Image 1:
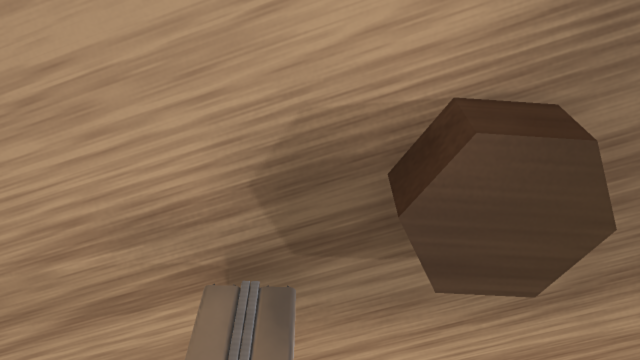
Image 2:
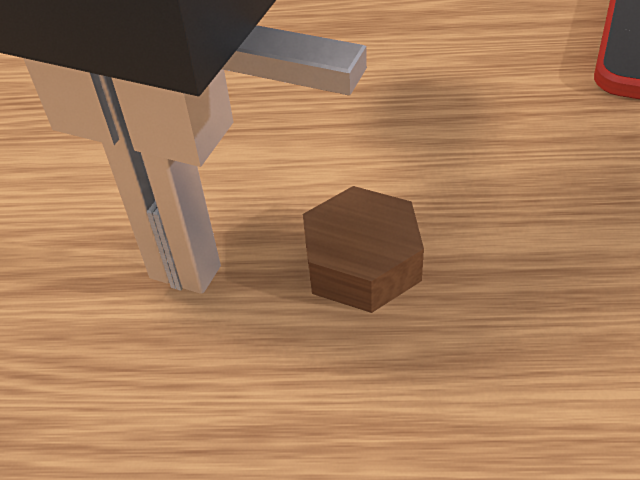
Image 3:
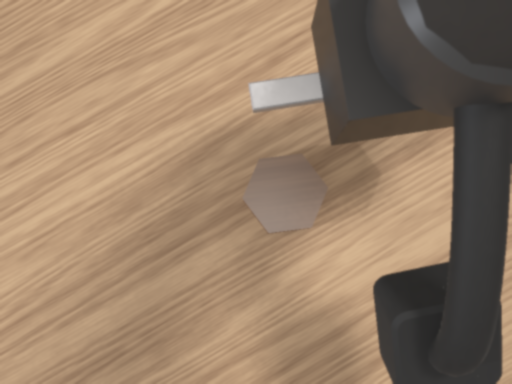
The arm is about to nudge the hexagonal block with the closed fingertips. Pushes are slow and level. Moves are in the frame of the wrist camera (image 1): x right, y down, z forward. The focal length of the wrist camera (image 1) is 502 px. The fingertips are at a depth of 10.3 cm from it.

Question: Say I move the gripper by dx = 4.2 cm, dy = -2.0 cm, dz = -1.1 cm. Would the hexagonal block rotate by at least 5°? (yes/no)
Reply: no
